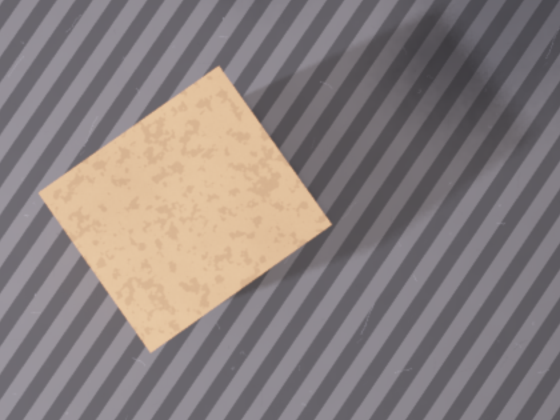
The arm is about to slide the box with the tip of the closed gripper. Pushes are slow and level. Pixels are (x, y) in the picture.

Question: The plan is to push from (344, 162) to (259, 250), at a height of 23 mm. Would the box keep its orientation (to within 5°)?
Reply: No
